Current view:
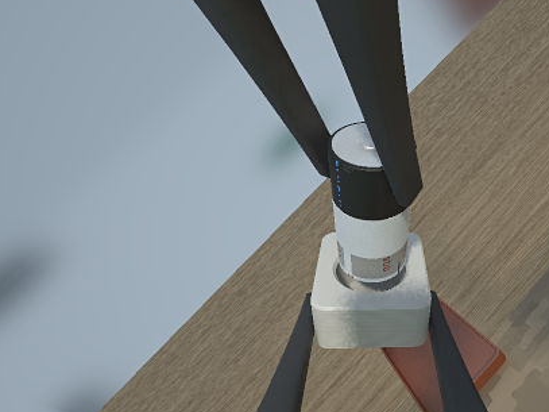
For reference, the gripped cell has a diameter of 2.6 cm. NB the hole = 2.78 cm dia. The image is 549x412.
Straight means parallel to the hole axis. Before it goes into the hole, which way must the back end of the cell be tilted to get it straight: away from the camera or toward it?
The back end must be tilted 11° away from the camera.
